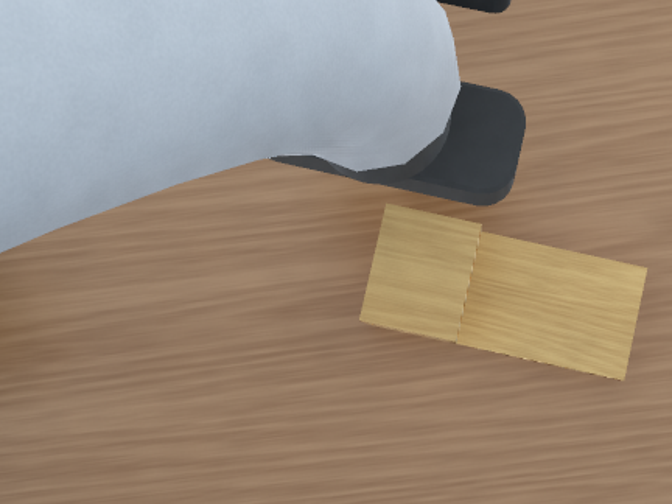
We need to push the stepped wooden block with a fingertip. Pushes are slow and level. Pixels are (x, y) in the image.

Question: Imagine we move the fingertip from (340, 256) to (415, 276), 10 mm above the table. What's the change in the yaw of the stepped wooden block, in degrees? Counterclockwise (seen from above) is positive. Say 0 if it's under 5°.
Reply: 0
